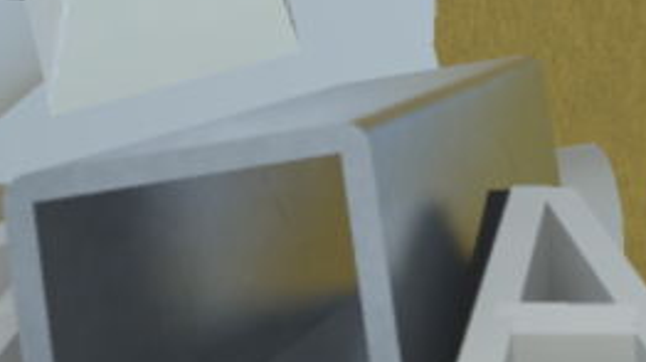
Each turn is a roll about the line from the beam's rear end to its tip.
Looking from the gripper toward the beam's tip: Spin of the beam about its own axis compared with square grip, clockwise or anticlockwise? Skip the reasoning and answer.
Anticlockwise
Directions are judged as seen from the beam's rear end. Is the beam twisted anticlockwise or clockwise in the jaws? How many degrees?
9.8 deg anticlockwise
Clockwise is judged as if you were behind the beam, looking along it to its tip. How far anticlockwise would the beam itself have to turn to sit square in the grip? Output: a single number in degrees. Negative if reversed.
-9.8
